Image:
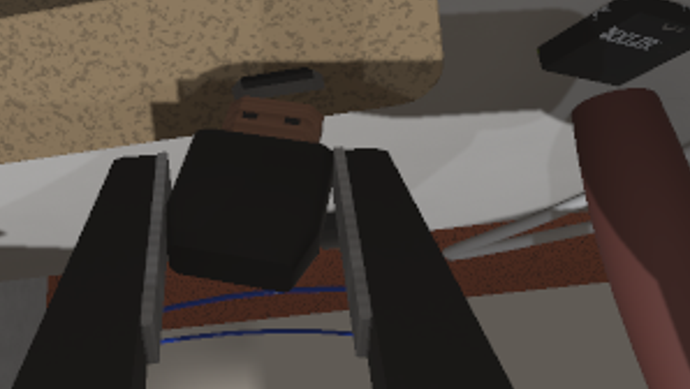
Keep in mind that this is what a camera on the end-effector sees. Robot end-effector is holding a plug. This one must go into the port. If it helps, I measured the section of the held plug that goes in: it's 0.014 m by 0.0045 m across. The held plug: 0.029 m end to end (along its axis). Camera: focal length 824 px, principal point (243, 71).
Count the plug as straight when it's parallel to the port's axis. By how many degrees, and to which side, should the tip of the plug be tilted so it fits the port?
12° to the left
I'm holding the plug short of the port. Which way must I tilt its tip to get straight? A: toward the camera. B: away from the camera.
B
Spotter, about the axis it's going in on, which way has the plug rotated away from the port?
Clockwise
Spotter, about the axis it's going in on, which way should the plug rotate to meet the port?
Counterclockwise
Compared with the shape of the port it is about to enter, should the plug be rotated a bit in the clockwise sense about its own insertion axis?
No
